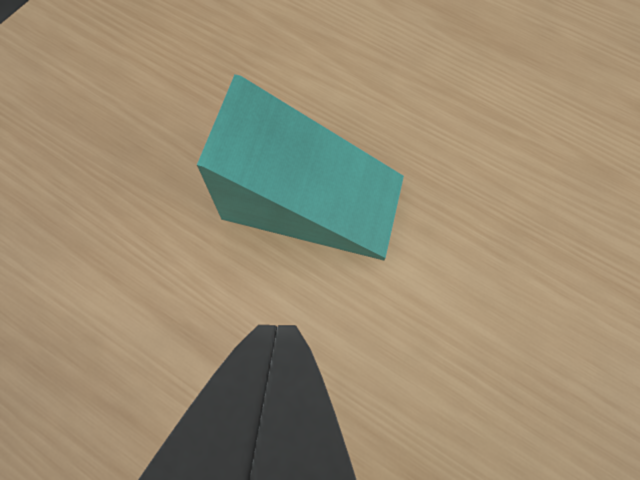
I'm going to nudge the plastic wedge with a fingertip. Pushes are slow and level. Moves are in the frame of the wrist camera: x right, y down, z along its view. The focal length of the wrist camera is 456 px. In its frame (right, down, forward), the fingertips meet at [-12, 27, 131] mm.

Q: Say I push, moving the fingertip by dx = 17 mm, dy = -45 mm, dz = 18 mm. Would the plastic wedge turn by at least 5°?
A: Yes

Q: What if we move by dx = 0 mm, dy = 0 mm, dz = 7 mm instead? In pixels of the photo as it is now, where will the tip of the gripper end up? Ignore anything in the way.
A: [279, 330]

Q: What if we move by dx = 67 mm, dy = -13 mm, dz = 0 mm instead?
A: [510, 289]
